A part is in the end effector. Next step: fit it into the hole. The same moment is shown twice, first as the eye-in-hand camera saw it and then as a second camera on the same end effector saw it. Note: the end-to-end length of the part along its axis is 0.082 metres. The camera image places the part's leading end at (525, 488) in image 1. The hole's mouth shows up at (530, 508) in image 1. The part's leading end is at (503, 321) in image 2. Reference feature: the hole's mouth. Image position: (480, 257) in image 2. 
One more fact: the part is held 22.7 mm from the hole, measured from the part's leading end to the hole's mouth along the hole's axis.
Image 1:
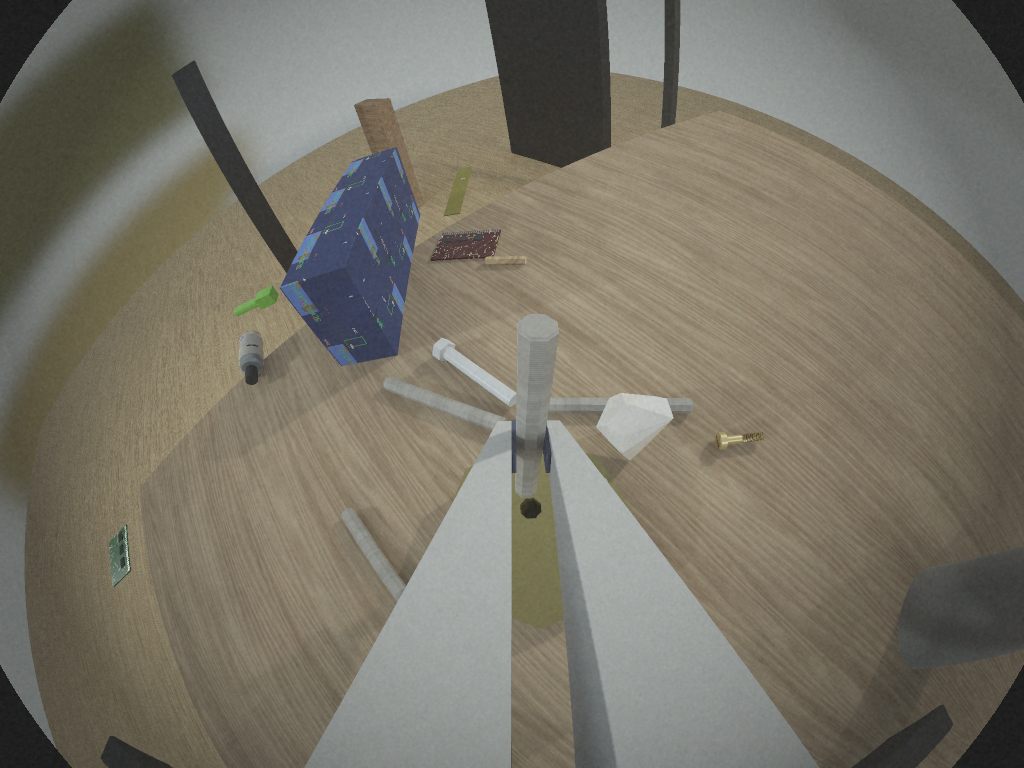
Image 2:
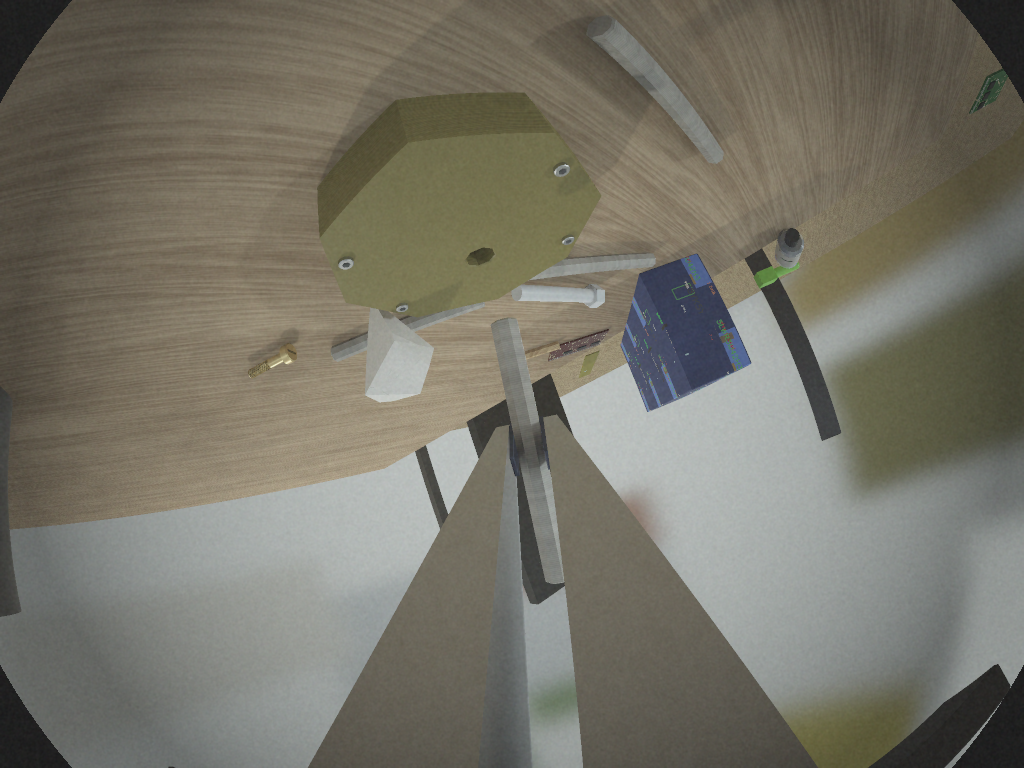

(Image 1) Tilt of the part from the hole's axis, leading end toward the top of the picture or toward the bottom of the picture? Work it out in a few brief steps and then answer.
Leading end at (525, 488)
50 mm back along its center line: (531, 416)
If it were straight, that would be at (505, 436)
The difference has a component of 19.9 px toward the top of the picture
At about 3.45 px/mm, that's 19.9 / 3.45 = 5.8 mm
Its back end leans asin(5.8 / 50) = 7° that way, so its leading end points toward the bottom of the picture
Final answer: Down
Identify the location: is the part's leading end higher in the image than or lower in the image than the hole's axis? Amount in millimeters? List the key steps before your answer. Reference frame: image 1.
Leading end at (525, 488), hole at (530, 508)
Gap along the axis ≈ 22.7 mm
Pushed straight in, it lands at (530, 502)
Its miss has a component of 6.1 px toward the top of the picture
Scale that way ≈ 2.18 px/mm
Offset = 6.1 / 2.18 = 2.8 mm
Final answer: 2.8 mm higher
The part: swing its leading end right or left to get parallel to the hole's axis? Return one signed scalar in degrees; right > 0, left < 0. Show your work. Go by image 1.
Leading end at (525, 488)
50 mm back along its center line: (531, 416)
If it were straight, that would be at (505, 436)
The difference has a component of 25.7 px right
At about 3.81 px/mm, that's 25.7 / 3.81 = 6.7 mm
Its back end leans asin(6.7 / 50) = 8° that way, so its leading end points left
Final answer: +8
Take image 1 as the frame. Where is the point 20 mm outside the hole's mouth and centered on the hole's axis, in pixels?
(525, 497)
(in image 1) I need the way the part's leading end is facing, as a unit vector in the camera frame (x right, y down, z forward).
[0.00, 0.63, 0.78]
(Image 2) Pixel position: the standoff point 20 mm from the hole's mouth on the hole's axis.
(500, 310)
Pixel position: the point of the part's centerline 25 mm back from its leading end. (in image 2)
(521, 401)
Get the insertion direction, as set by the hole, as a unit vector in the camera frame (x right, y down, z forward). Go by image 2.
[-0.32, -0.92, 0.22]
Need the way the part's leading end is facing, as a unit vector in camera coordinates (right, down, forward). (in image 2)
[-0.21, -0.97, 0.09]
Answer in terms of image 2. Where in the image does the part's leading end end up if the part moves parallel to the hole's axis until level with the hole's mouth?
(482, 262)
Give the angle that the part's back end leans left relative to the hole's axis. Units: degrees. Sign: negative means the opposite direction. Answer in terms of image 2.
+8
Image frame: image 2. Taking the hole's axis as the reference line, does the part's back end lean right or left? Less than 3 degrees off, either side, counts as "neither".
Left
